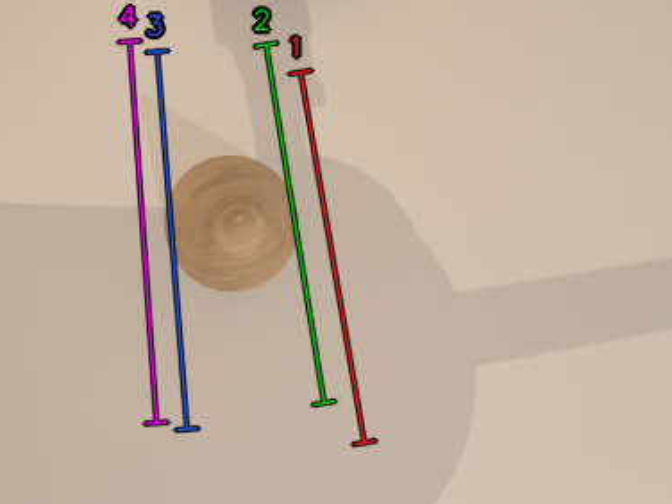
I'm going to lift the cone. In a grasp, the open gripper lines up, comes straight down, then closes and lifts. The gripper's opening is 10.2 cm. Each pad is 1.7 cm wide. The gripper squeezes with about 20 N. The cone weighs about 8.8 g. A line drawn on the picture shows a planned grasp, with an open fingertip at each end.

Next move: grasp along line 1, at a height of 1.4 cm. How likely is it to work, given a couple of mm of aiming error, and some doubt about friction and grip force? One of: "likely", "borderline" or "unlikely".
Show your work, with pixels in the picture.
Open fingertips: [300, 72] and [364, 442]
Way in: clear.
Between the pads: nothing. They close 0.5 cm to the side of it.
Answer: unlikely
